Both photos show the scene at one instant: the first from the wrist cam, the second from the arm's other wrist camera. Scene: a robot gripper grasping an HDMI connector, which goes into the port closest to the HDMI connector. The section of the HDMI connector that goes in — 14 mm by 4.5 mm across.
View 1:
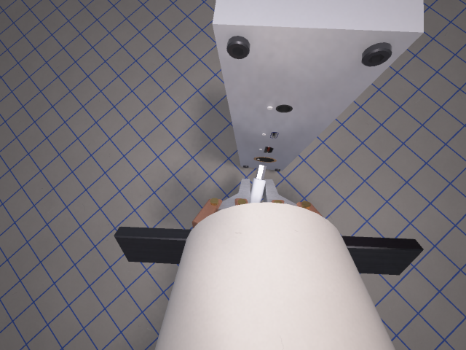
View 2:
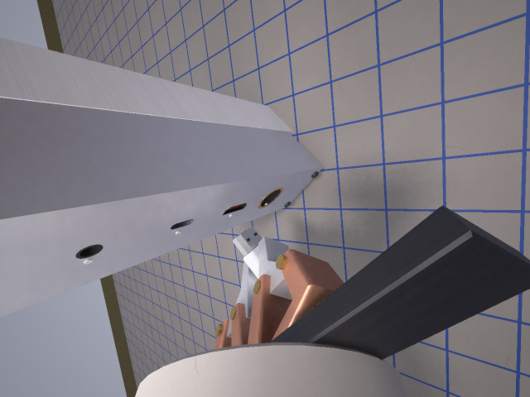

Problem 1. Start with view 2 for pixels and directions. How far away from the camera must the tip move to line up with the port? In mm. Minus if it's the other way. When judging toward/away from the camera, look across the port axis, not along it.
-0.7
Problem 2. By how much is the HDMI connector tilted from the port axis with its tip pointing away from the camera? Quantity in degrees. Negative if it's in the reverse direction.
-11
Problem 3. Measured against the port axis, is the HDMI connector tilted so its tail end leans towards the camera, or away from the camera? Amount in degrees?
11° away
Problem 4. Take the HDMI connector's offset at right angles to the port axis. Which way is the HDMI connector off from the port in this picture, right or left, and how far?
Left, 3.7 mm
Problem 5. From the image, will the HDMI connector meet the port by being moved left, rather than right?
No
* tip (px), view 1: (262, 165)
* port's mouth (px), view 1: (268, 150)
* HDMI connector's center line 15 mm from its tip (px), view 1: (257, 187)
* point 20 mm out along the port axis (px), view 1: (265, 179)
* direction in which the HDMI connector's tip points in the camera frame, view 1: [0.22, -0.98, -0.03]
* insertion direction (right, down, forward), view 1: [0.12, -0.98, 0.14]
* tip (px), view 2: (243, 231)
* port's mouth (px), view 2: (236, 208)
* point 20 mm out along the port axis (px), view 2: (260, 241)
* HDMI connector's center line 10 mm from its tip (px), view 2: (257, 249)
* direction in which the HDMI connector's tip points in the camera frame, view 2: [-0.63, -0.77, 0.11]
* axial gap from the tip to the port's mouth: 11.5 mm
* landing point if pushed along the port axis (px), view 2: (230, 213)
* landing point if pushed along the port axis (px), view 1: (264, 148)
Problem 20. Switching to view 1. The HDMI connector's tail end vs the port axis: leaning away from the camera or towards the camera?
away
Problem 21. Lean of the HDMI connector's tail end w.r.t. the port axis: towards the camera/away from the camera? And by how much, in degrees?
8° away
